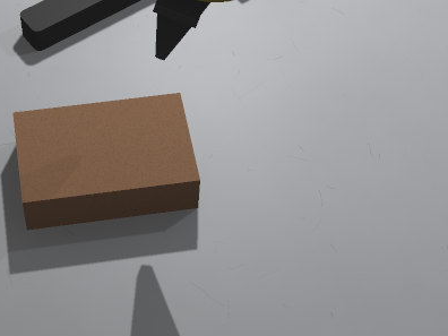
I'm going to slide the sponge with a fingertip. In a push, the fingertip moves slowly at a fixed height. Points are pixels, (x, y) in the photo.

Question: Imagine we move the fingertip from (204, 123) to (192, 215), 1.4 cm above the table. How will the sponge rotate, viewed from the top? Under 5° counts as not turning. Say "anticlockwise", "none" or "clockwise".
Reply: clockwise
